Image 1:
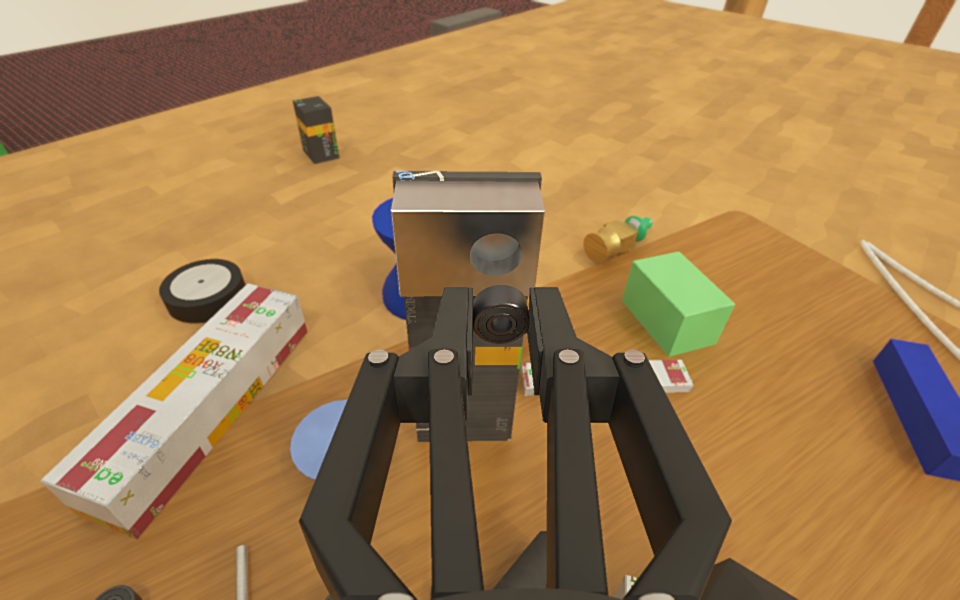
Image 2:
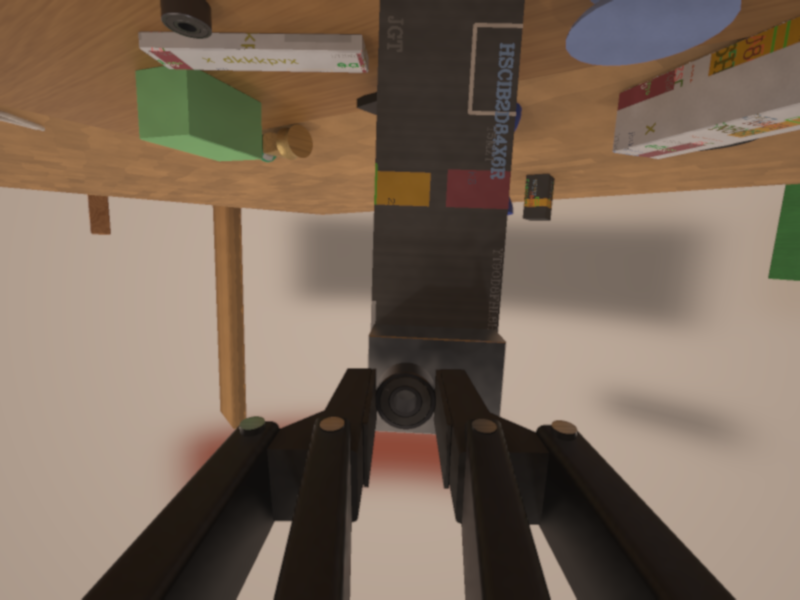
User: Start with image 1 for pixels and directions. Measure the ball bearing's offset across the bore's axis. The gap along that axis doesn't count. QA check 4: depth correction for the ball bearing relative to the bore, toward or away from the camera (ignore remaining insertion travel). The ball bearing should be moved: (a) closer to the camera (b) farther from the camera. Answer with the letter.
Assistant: a
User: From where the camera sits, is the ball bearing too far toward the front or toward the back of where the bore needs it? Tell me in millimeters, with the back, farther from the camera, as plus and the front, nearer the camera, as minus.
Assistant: +6.2 mm
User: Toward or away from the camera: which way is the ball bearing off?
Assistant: Away from the camera
